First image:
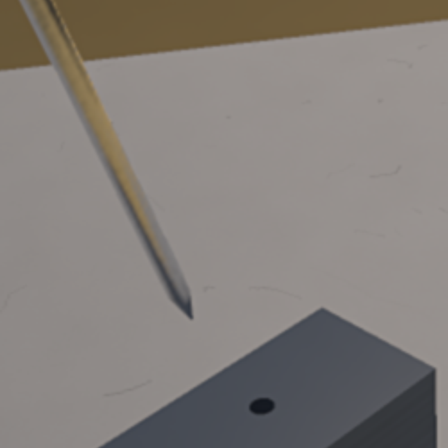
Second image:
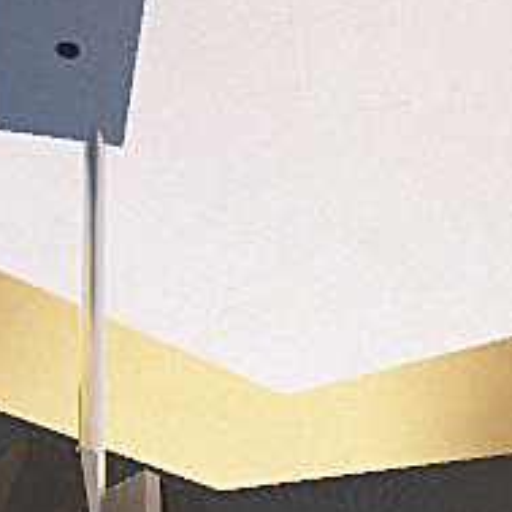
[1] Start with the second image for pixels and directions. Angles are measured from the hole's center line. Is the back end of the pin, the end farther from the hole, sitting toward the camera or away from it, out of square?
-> Toward the camera

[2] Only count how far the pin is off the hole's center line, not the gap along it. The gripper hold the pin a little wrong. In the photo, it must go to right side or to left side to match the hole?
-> Left side

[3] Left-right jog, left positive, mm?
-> 3.9 mm

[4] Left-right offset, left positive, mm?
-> -3.9 mm

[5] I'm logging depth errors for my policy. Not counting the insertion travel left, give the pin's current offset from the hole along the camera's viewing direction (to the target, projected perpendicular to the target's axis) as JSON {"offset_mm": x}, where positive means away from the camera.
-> {"offset_mm": -4.2}

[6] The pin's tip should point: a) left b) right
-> b
